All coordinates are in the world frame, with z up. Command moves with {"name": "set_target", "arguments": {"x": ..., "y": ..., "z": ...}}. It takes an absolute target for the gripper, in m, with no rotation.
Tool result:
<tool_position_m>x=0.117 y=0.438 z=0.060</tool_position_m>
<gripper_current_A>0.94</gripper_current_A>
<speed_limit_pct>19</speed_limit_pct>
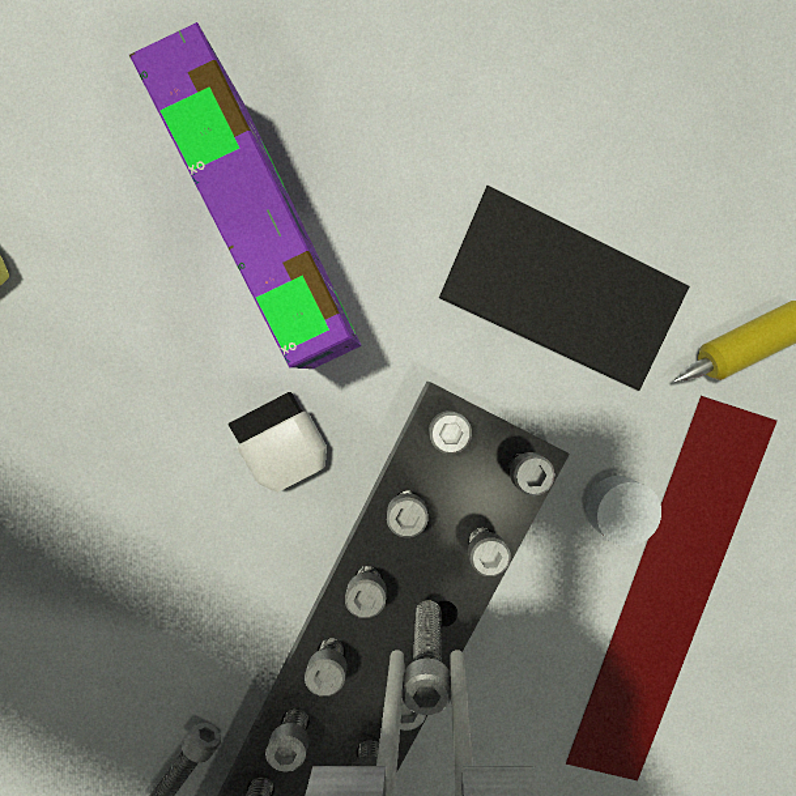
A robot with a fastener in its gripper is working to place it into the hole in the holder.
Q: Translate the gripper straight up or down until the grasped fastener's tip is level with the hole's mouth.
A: {"name": "set_target", "arguments": {"x": 0.117, "y": 0.438, "z": 0.050}}
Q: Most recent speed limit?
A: 19%
